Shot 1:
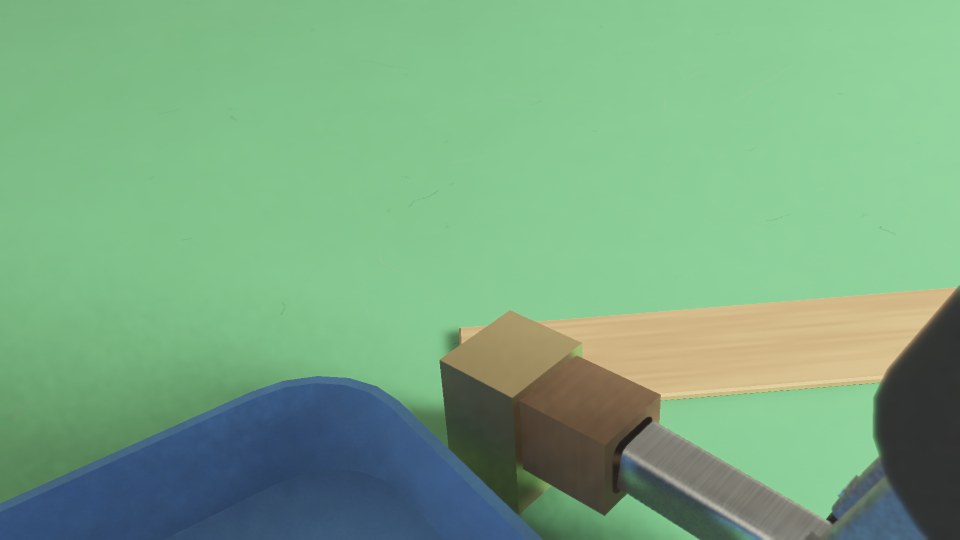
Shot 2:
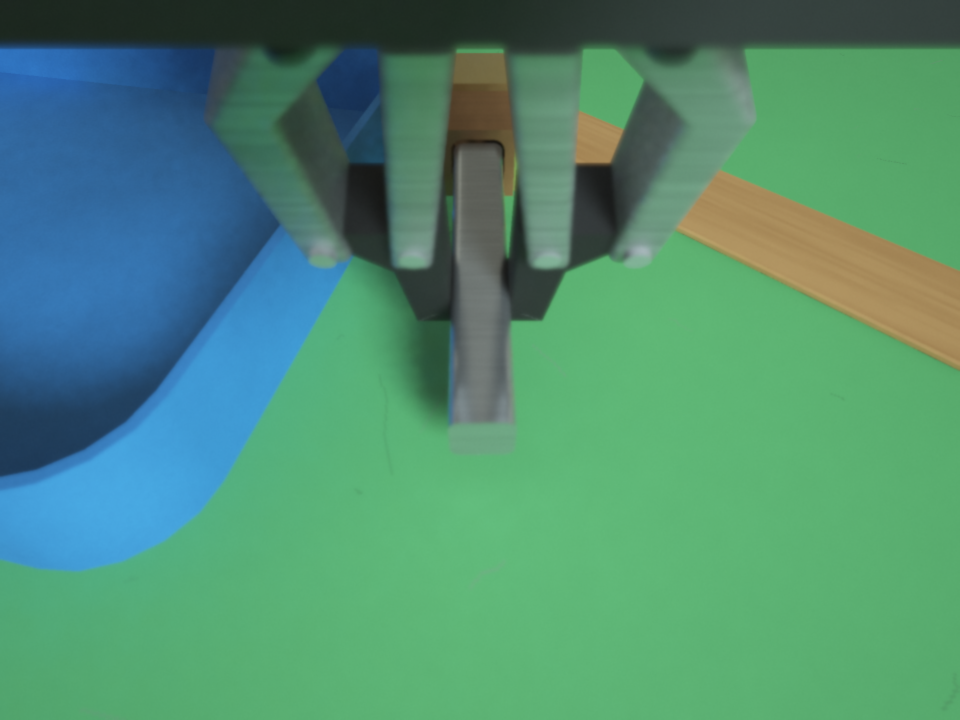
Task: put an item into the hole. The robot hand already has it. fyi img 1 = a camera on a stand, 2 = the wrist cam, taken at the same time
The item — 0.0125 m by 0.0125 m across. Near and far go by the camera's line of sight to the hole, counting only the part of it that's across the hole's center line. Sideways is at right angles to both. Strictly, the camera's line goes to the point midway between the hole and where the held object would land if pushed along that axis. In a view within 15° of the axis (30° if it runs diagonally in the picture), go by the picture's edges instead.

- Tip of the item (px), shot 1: (636, 454)
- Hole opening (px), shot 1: (632, 455)
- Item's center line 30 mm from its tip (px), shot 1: (766, 533)
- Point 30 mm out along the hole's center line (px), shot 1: (763, 523)
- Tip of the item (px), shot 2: (478, 164)
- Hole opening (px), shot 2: (477, 164)
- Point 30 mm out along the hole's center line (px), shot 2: (477, 232)
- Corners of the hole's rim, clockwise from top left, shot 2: (450, 139), (505, 139), (503, 187), (452, 187)
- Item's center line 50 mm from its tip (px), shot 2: (480, 307)
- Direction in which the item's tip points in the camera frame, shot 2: [-0.01, -0.82, 0.58]
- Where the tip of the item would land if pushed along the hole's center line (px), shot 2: (478, 162)
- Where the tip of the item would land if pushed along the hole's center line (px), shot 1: (632, 452)

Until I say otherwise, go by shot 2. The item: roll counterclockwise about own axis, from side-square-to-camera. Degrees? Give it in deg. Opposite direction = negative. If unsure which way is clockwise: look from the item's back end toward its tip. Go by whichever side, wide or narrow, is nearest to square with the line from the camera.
-1

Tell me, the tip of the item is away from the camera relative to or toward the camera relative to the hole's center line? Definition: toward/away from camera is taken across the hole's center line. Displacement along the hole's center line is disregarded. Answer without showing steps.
Toward

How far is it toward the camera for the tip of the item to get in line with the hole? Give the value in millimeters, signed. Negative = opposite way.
-1

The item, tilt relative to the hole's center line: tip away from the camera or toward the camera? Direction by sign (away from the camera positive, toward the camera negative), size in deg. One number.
-6

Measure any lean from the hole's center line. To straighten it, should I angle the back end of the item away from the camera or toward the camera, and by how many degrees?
Toward the camera, 6 degrees

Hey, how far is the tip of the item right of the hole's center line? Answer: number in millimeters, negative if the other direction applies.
0

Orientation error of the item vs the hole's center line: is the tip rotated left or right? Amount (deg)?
Left, 1 degree

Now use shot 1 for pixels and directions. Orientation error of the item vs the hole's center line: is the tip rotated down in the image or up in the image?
Up

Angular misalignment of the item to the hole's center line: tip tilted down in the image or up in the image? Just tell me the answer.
Up
